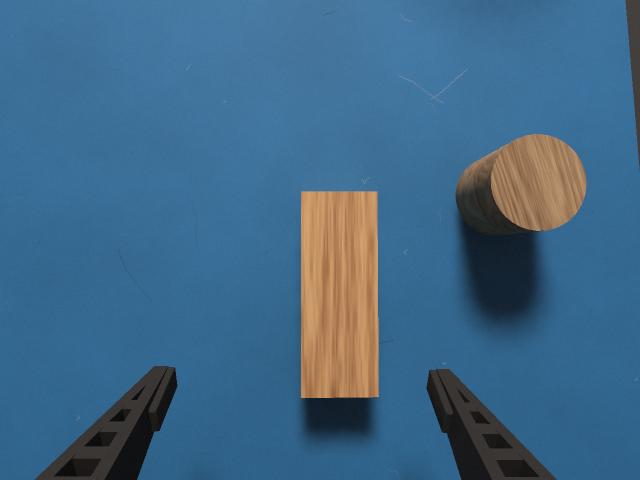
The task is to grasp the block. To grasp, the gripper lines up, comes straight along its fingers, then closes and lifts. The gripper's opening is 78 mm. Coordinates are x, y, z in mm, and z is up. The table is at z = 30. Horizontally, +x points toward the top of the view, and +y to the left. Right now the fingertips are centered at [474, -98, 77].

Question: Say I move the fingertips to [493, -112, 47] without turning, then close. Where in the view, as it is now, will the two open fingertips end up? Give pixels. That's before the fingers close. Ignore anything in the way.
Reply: [237, 303] and [439, 306]

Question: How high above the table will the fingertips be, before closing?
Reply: 17 mm

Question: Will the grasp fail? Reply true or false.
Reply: false

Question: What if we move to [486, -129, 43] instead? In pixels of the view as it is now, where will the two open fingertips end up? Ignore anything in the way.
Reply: [283, 320] and [480, 323]

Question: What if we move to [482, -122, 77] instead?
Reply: [254, 351] and [501, 354]
